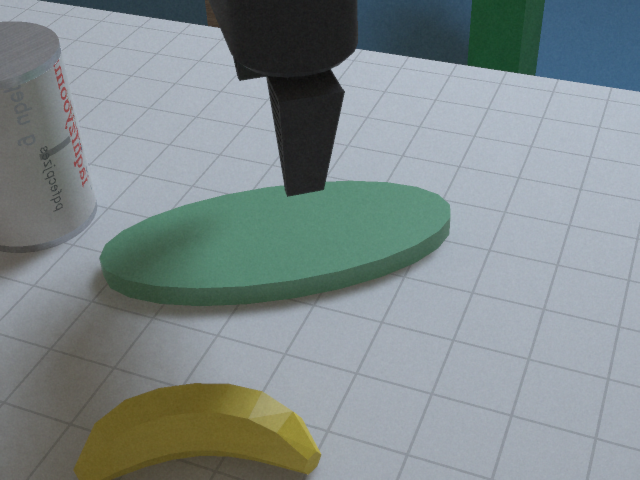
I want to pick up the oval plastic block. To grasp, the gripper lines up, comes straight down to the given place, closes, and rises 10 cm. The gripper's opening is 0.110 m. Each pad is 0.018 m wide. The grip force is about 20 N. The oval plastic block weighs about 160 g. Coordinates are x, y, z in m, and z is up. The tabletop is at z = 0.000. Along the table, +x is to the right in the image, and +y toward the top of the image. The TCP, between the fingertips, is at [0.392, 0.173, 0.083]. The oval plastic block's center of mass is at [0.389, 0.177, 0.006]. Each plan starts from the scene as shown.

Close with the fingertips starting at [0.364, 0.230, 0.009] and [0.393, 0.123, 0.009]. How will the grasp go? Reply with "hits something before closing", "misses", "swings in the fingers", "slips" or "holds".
holds

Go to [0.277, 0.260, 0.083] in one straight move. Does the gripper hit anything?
No

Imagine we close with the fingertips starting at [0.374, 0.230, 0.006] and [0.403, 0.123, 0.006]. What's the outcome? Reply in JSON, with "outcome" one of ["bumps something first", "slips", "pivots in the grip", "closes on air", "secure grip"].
{"outcome": "secure grip"}

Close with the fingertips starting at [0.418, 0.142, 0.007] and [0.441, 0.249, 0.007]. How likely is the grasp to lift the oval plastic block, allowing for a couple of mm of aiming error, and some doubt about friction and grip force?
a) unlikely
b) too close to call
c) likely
a

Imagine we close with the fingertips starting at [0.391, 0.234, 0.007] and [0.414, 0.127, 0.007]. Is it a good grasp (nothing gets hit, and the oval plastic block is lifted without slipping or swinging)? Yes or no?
Yes

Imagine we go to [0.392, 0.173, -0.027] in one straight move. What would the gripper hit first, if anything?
The table
